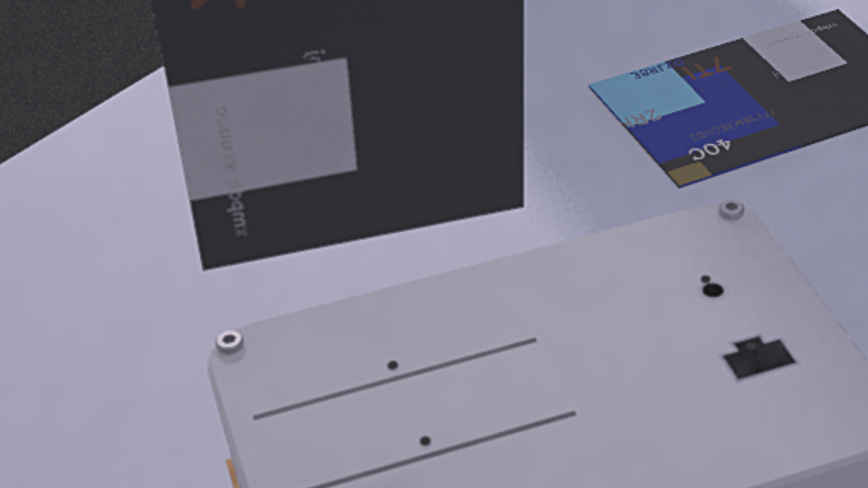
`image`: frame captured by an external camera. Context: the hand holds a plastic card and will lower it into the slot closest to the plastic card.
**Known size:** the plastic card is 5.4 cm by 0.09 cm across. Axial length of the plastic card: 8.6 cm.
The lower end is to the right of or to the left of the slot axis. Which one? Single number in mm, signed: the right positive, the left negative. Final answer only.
-1.5

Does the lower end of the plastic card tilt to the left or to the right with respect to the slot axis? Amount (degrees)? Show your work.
Lower end at (367, 237)
30 mm back along its center line: (353, 80)
If it were straight, that would be at (343, 82)
The difference has a component of 10.4 px to the right
At about 6.7 px/mm, that's 10.4 / 6.7 = 1.6 mm
Its tail end leans asin(1.6 / 30) = 3° that way, so its lower end points to the left
Answer: 3 degrees left

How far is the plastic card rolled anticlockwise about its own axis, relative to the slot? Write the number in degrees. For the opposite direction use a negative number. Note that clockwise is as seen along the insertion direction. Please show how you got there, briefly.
Across its lower end, its midline runs from (211, 268) to (515, 208)
Matched to the slot, that would run from (211, 270) to (514, 206)
So it's rolled about 1° clockwise
Answer: -1

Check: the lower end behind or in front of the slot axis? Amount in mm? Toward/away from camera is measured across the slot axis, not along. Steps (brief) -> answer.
Lower end at (367, 237), slot at (398, 377)
Gap along the axis ≈ 37.8 mm
Pushed straight in, it lands at (392, 398)
Its miss has a component of 19.5 px toward the viewer
Scale that way ≈ 3.82 px/mm
Offset = 19.5 / 3.82 = 5.1 mm
Answer: 5.1 mm in front

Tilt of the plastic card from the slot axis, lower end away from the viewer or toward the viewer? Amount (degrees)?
1 degree toward

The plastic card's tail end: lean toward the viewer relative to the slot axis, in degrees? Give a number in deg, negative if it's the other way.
-1
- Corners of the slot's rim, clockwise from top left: (257, 414), (530, 338), (532, 343), (259, 419)
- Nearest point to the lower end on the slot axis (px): (373, 217)
